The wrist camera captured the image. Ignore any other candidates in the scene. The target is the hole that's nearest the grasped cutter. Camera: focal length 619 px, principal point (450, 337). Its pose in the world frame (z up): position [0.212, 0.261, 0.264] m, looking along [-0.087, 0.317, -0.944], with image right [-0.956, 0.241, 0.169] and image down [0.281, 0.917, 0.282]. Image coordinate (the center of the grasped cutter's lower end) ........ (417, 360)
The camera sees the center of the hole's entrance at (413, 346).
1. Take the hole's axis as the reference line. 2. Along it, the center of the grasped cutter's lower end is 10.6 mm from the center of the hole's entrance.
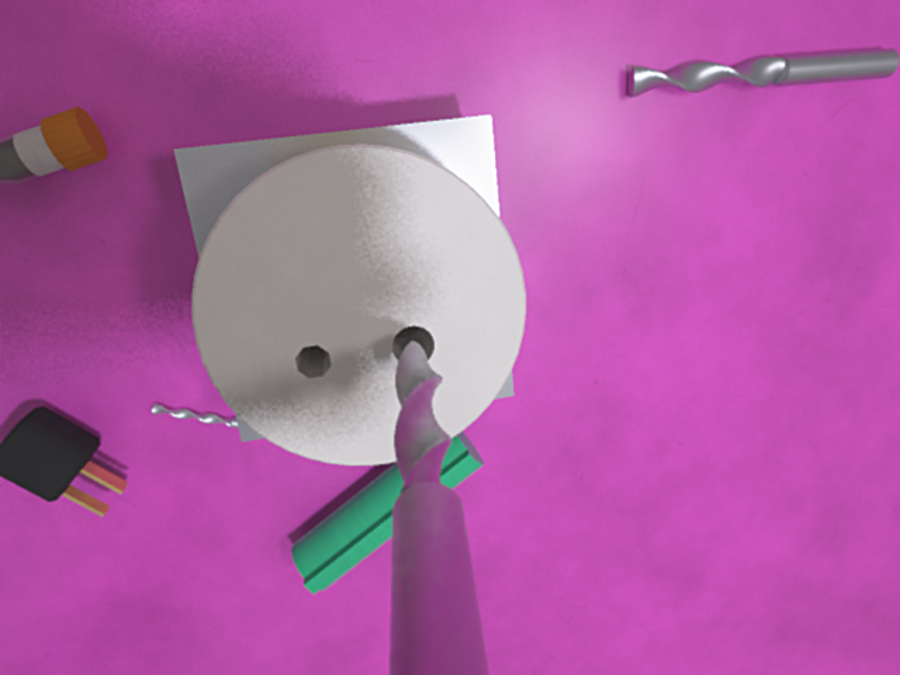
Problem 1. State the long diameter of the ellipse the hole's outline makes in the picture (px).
43
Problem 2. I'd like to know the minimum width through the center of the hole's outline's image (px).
40
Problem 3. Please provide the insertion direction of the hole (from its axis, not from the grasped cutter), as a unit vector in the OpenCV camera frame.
[-0.17, -0.28, 0.94]
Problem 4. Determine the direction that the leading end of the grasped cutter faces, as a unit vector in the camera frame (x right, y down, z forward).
[-0.08, -0.35, 0.93]
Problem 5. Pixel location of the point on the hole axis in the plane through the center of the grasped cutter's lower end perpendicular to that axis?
(417, 357)
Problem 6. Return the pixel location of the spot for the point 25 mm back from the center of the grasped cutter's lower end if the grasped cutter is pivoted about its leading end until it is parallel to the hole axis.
(430, 394)
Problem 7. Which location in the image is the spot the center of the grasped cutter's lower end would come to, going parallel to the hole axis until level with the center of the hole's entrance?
(413, 349)
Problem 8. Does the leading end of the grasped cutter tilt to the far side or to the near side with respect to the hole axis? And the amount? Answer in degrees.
2.0 degrees to the near side
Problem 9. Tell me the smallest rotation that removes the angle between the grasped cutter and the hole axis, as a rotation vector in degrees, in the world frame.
[3, -6, 0]
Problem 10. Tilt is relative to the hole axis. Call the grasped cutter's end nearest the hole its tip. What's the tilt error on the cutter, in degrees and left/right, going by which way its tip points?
6.4° right
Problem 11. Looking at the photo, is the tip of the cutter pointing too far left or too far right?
It's pointing too far right.
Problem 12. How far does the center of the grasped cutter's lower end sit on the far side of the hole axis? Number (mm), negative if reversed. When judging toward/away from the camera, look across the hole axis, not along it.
0.8
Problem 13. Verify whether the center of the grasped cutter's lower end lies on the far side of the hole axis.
yes
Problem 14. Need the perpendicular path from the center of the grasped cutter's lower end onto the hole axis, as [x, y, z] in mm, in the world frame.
[-0.3, -0.8, 0.0]
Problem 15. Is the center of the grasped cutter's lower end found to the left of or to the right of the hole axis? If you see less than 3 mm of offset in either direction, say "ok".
ok
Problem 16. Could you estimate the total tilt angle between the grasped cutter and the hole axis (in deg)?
6.7
